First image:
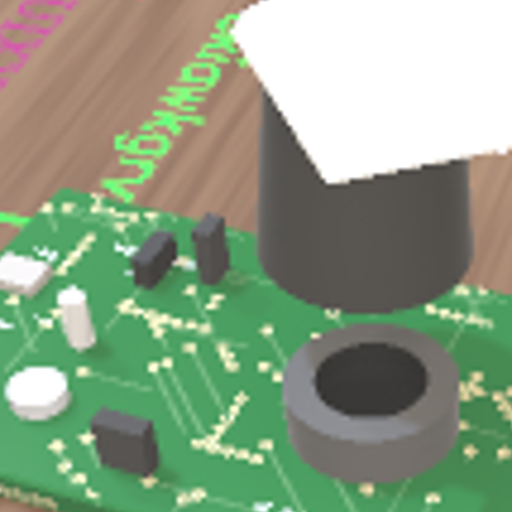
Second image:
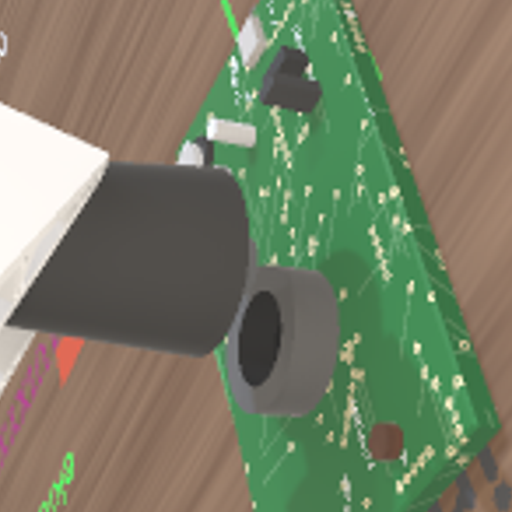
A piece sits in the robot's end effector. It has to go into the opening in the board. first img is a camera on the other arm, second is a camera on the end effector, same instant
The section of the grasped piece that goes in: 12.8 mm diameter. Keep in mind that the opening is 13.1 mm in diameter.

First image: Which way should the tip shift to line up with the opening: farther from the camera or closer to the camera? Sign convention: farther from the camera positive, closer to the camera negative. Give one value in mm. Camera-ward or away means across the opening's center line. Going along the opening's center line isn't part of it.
-10
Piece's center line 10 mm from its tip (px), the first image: (365, 211)
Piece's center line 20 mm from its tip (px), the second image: (93, 249)
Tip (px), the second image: (243, 266)
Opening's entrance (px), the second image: (259, 338)
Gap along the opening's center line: 5 mm
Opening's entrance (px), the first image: (371, 380)
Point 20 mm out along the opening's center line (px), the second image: (113, 324)
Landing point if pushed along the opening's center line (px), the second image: (281, 271)
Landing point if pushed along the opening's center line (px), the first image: (368, 323)
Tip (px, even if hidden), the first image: (366, 285)
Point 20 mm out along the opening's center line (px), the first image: (361, 231)
